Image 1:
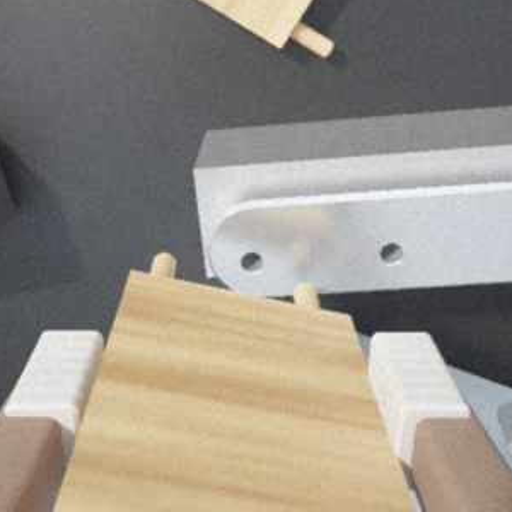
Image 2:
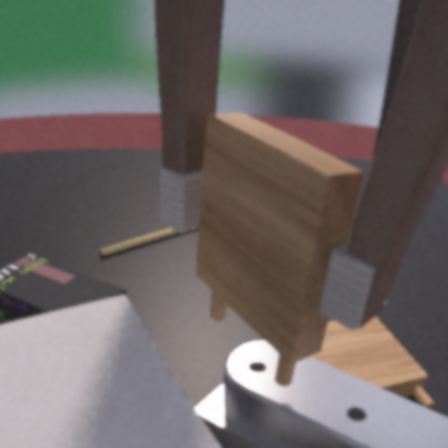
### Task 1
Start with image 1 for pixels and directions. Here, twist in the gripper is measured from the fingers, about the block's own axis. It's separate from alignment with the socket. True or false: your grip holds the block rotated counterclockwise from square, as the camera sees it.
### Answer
False

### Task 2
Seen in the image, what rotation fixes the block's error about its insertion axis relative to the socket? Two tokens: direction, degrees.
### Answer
anticlockwise 20

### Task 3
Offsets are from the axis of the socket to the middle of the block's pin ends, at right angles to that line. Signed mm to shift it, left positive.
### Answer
-18 mm

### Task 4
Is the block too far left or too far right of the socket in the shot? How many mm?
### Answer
Left, 18 mm

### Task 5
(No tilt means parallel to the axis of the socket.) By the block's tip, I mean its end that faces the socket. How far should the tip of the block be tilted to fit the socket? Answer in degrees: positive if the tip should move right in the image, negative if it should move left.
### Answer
+4°

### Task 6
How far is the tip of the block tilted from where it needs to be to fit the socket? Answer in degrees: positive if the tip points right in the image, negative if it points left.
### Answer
-4°

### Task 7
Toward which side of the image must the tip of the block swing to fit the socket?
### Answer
Right
